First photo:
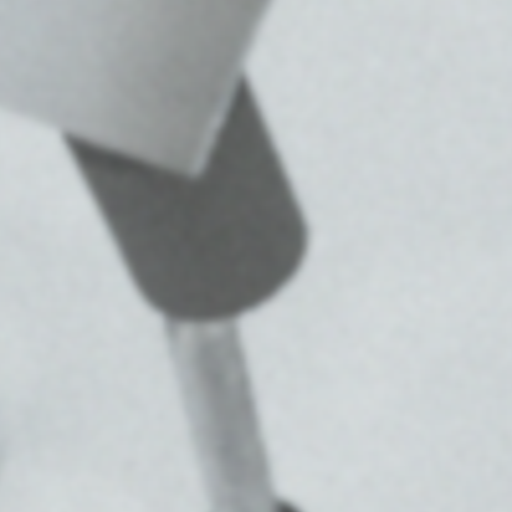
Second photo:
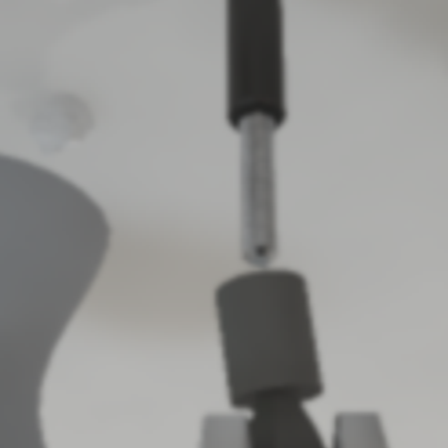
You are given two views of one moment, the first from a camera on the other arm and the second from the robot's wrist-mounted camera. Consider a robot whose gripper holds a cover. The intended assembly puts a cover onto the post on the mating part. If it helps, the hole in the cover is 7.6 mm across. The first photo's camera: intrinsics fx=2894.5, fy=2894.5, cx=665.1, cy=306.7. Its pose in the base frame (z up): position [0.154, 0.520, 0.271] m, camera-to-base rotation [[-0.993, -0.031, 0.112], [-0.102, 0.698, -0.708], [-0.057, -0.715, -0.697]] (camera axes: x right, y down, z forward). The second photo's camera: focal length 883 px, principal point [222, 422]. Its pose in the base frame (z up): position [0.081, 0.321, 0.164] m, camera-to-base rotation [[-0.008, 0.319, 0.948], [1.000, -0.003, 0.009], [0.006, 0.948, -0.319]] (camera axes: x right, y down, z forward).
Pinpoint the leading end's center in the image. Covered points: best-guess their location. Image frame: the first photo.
[221, 253]

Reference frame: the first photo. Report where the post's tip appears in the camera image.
[197, 309]

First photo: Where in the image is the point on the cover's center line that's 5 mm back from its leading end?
[206, 219]

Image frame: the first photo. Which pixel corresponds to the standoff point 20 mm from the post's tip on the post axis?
[159, 151]

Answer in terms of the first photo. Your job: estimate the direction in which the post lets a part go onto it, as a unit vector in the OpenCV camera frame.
[0.06, 0.72, 0.70]

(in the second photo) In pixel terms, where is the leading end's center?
[260, 287]

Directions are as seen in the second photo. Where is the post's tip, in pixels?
[260, 261]

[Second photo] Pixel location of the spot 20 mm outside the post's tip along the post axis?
[262, 358]

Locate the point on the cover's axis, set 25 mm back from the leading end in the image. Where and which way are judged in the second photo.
[279, 418]

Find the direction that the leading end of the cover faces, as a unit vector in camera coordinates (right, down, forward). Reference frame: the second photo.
[-0.13, -0.97, 0.22]

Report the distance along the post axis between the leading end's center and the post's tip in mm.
7 mm

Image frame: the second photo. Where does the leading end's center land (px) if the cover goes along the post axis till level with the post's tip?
[259, 252]

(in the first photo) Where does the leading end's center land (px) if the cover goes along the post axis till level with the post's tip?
[234, 308]

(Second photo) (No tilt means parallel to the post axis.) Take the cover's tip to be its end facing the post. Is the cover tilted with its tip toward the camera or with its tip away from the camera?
It's tilted 6.3° with its tip toward the camera.

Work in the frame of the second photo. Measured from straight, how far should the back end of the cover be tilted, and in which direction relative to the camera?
6.3°, toward the camera

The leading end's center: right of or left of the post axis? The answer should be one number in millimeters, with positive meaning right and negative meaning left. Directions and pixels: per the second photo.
0

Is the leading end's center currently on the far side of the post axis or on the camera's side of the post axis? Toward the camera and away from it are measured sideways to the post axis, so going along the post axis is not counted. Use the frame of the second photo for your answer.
Camera's side

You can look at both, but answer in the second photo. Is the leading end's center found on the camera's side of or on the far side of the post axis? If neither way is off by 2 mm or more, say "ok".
Camera's side

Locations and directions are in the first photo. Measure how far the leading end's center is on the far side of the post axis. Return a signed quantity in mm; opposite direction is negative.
-1

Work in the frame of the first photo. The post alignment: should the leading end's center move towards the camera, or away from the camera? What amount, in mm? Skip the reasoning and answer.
Away, 1 mm
